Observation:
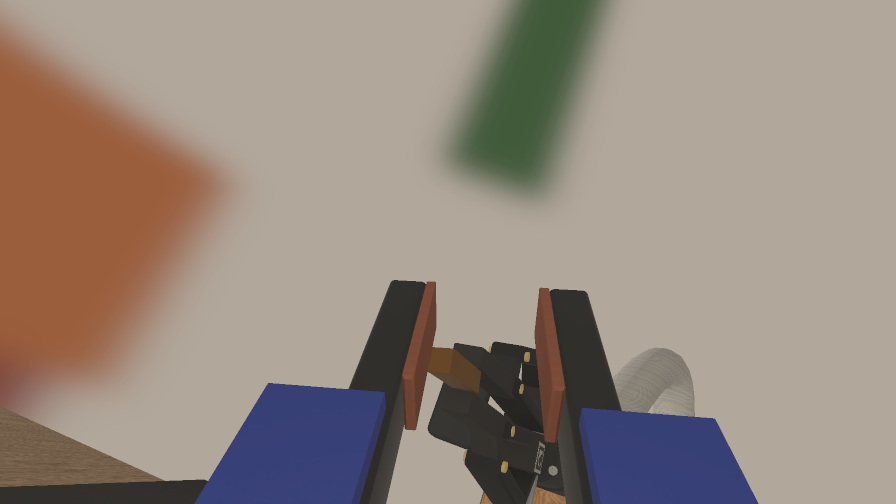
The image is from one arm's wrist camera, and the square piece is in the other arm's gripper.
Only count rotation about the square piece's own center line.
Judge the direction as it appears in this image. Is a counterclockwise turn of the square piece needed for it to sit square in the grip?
No
